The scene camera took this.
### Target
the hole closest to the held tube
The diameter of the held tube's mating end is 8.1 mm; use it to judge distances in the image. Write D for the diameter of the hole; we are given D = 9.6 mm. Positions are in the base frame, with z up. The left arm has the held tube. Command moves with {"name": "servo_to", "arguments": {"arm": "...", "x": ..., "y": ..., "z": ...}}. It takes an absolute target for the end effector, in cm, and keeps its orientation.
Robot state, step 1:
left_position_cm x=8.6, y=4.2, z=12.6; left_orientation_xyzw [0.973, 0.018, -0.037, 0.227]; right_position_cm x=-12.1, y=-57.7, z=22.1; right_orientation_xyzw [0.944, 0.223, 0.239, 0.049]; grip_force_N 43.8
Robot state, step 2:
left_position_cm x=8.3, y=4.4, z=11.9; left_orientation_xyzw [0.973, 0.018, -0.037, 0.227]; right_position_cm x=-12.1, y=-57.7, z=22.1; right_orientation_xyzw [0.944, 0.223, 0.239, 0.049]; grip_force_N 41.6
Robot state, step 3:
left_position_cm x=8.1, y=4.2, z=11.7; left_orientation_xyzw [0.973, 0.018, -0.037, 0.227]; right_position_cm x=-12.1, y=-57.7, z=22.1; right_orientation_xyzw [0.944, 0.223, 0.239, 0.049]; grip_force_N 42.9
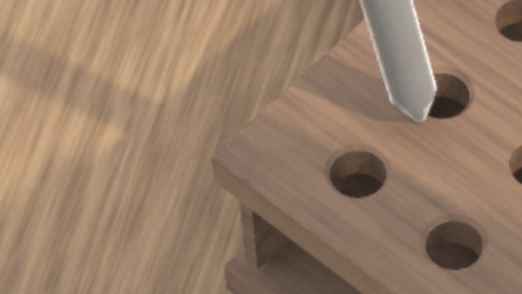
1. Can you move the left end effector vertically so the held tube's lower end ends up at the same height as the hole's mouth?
{"name": "servo_to", "arguments": {"arm": "left", "x": 8.1, "y": 4.2, "z": 11.7}}
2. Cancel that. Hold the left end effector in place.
{"name": "servo_to", "arguments": {"arm": "left", "x": 8.1, "y": 4.2, "z": 11.7}}
